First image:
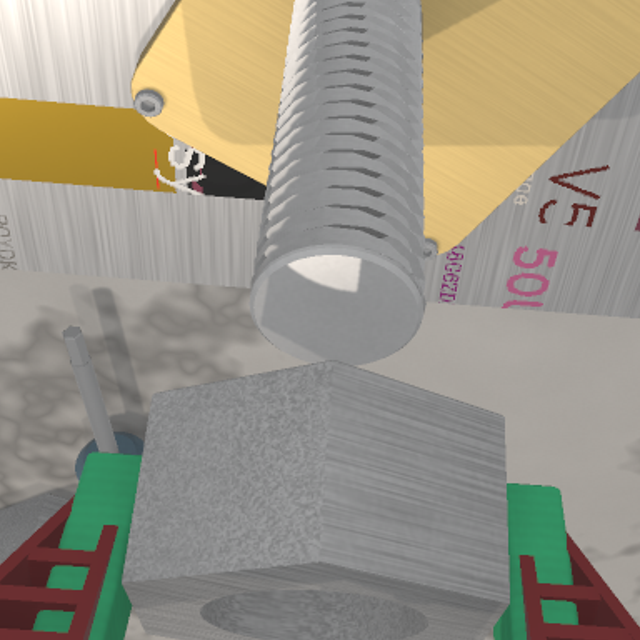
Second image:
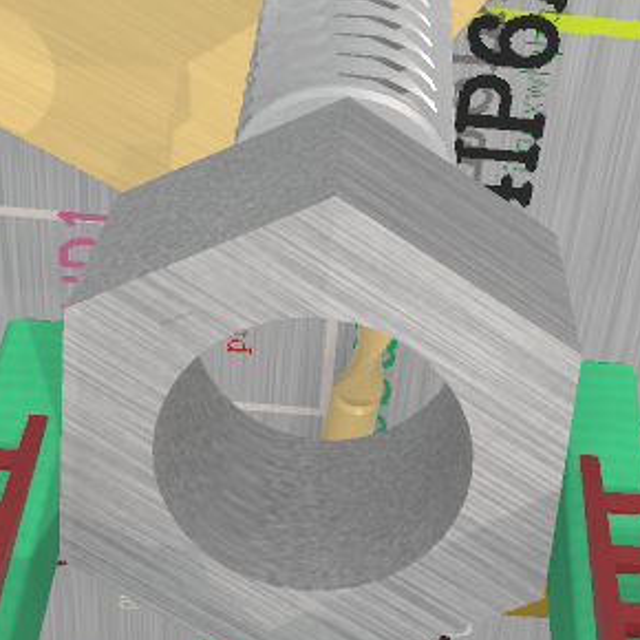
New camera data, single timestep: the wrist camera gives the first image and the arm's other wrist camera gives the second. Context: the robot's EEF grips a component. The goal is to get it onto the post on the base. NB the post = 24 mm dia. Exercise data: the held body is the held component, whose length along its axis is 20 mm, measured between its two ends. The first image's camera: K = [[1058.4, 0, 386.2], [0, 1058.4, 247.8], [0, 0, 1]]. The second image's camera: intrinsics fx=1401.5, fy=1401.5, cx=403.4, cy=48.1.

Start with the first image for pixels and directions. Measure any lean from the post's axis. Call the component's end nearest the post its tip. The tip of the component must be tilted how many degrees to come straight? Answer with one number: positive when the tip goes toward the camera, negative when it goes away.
-13.6°
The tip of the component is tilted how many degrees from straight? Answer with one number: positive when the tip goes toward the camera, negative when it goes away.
+13.6°
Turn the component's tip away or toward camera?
away
